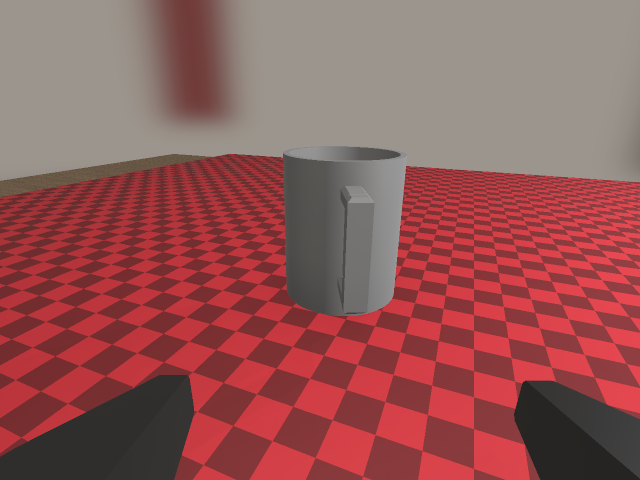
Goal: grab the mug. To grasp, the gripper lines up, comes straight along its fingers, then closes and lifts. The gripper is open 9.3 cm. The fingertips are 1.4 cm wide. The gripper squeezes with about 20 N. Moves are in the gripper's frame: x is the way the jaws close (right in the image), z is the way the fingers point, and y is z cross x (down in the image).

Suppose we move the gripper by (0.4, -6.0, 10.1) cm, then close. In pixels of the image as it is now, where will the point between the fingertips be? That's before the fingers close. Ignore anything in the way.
(351, 143)

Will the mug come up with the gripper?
No

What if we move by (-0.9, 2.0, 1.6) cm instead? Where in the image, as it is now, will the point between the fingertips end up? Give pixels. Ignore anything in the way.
(322, 403)

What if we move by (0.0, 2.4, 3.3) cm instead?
(345, 379)

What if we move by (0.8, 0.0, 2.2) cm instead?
(373, 346)
